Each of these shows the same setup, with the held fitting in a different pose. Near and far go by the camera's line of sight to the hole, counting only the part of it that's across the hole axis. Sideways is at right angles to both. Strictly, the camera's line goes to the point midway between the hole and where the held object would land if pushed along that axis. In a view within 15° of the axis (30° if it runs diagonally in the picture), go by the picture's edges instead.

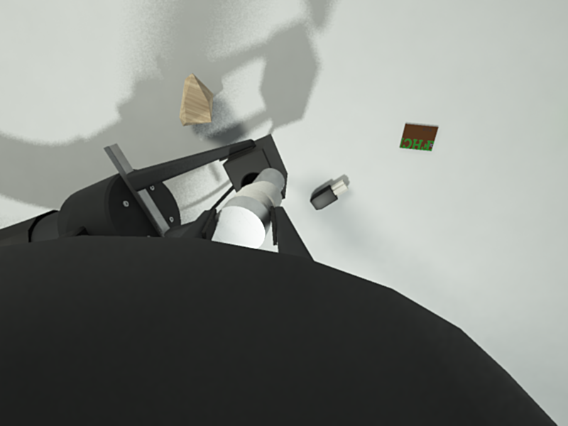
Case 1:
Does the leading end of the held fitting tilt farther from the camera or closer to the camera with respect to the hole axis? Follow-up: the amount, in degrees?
11° closer
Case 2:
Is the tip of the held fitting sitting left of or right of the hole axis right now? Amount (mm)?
9.4 mm right
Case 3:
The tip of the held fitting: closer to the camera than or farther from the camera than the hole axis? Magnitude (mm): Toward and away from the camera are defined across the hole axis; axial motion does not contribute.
13.4 mm closer
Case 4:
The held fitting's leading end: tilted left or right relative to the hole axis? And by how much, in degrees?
8° right
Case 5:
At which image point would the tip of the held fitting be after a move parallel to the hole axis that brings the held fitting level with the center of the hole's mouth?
(273, 172)
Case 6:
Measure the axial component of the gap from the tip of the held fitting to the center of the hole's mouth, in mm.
17.9

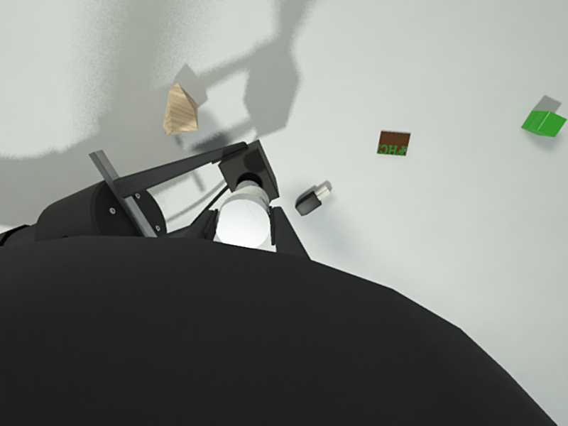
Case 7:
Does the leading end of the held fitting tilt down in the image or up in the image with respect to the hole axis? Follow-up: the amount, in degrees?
0°
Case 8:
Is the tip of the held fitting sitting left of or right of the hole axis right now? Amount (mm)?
0.0 mm
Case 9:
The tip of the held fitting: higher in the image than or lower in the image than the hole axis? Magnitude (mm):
0.0 mm
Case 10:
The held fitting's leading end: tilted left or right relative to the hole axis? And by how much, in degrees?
0°
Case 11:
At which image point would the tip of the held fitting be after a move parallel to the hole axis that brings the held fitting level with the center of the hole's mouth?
(249, 185)
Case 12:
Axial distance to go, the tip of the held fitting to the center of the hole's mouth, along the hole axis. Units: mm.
Unclear from nearly end-on: about 13 to 35 mm. A side view would help.

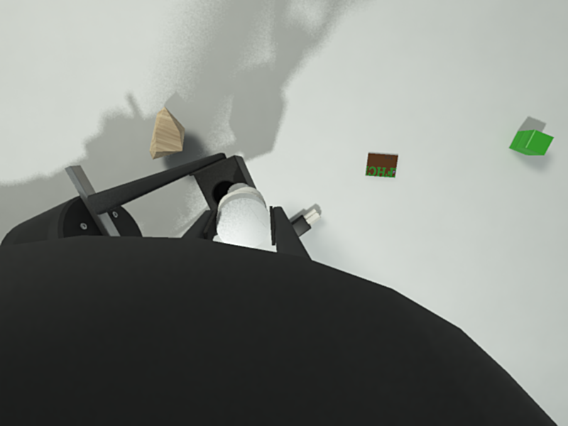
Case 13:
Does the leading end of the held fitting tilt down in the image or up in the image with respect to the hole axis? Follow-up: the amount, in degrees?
7° up
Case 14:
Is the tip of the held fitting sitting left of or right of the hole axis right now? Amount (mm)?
10.3 mm right
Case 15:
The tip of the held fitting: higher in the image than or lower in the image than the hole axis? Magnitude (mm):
0.3 mm higher
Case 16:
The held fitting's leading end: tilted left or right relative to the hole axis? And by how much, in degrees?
6° left
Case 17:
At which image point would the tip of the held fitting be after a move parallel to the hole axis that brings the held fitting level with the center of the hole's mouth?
(241, 193)
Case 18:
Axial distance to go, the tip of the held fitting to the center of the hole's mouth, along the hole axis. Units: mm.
Unclear from nearly end-on: about 4 to 25 mm. A side view would help.

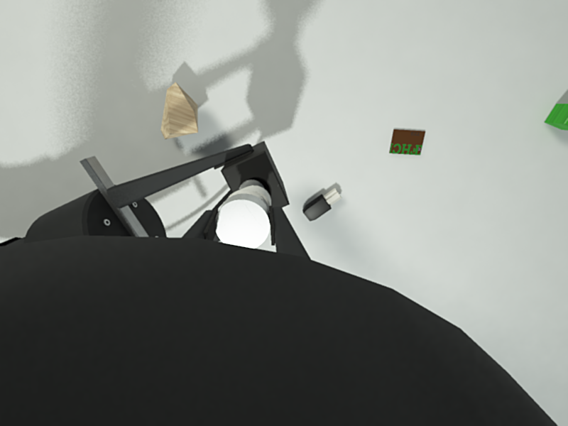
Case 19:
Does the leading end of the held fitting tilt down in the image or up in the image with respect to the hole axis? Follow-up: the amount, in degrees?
1° up
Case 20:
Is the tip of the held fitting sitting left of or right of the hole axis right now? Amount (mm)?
2.8 mm left
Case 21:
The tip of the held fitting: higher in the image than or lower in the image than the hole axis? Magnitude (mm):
0.0 mm
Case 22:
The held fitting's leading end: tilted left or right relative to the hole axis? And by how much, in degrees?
3° right
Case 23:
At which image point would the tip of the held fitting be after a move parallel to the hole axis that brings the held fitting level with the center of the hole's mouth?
(252, 192)
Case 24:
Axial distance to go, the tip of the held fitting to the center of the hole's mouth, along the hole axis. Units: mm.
Unclear from nearly end-on: about 0 to 13 mm. A side view would help.
